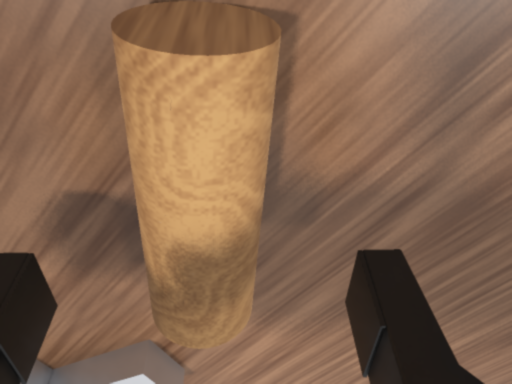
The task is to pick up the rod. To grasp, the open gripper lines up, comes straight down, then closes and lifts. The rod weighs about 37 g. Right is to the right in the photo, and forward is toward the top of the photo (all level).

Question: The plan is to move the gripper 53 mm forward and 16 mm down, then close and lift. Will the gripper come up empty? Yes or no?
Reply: No
